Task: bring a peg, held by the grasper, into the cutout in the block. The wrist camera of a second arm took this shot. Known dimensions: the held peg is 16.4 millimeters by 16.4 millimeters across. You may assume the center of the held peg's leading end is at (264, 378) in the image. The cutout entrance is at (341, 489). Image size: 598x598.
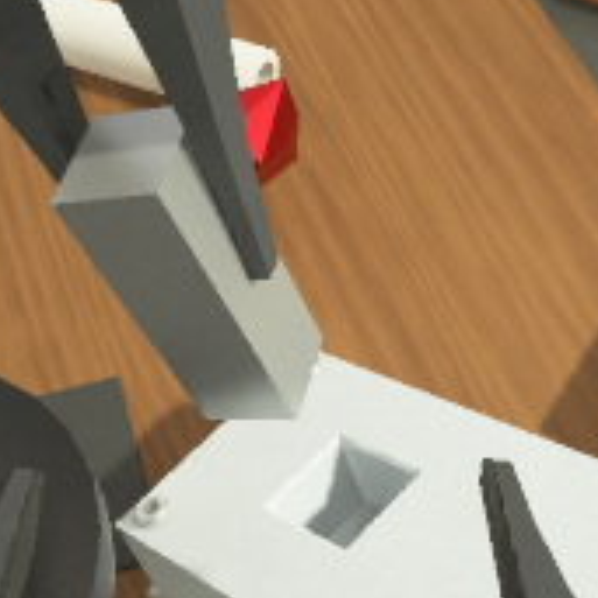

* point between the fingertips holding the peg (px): (203, 275)
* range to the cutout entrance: 19.6 cm
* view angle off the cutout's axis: 46°
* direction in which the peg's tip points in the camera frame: [0.35, 0.53, 0.77]
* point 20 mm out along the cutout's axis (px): (305, 406)
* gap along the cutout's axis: 23 mm
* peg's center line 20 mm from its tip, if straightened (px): (221, 281)
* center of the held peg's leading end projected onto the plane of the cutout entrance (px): (307, 474)
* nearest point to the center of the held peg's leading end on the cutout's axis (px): (300, 393)

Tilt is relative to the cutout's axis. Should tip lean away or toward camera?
toward

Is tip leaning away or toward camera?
away

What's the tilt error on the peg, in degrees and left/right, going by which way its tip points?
6° right

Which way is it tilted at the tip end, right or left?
right

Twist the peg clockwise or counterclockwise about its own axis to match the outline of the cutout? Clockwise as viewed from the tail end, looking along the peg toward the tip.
clockwise

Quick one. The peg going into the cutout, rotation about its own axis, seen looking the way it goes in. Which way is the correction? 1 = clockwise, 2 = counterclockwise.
1

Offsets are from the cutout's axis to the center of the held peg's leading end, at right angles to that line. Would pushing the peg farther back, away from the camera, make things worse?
Yes

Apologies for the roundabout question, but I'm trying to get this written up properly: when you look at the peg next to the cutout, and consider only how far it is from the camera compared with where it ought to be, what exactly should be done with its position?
Move it closer to the camera
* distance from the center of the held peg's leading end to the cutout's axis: 8 mm
